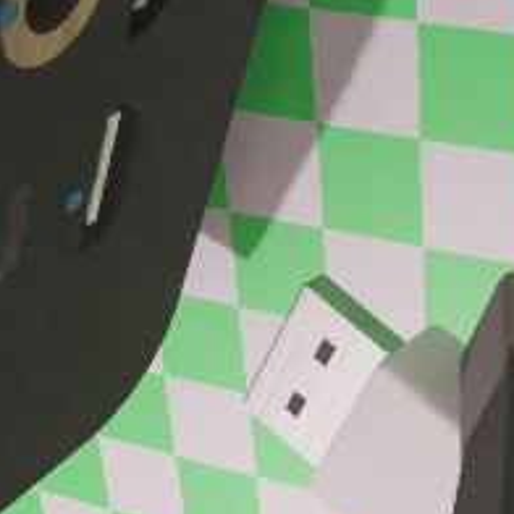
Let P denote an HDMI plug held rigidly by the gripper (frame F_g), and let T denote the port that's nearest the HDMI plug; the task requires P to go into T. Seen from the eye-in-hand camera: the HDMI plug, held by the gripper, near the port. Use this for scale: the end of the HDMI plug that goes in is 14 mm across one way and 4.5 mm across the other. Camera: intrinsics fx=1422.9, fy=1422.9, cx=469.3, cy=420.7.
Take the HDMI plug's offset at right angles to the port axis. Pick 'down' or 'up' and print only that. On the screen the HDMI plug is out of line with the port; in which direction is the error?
down

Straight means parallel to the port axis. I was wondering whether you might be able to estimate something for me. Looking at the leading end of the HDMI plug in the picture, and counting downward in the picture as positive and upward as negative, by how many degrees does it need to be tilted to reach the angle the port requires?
+9°

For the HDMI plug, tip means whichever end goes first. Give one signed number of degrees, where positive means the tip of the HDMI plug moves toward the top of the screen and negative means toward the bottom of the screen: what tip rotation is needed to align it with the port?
-9

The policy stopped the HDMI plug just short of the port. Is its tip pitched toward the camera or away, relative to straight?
Its tip is pitched away from the camera.
